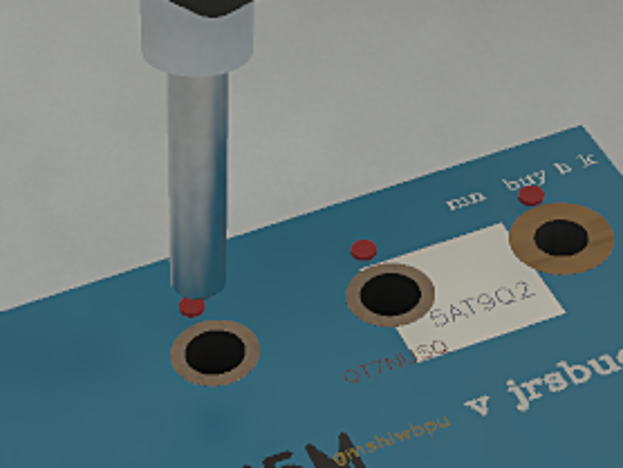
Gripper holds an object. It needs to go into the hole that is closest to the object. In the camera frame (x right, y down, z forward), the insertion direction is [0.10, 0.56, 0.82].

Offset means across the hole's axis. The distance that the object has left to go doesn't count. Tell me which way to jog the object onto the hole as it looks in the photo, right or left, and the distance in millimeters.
Right, 0.7 millimeters

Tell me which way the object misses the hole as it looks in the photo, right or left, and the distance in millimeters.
Left, 0.7 millimeters

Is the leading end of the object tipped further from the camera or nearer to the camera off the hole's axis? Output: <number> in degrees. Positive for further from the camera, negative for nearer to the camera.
-10

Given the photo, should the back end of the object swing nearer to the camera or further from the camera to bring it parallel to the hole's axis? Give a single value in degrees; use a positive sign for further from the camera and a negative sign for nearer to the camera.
-10

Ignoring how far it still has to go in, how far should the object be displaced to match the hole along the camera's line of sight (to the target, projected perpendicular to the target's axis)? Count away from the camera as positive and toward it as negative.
+0.7 mm

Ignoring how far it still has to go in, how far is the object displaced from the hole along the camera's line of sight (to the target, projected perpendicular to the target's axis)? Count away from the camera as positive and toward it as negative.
-0.7 mm
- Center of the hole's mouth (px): (215, 352)
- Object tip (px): (198, 288)
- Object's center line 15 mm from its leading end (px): (197, 93)
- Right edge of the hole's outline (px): (245, 348)
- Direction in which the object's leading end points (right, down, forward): [0.01, 0.70, 0.71]
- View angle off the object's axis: 56°
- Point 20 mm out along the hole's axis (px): (191, 140)
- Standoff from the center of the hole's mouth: 7.5 mm
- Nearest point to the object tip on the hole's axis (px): (206, 280)
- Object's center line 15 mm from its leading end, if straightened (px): (177, 118)
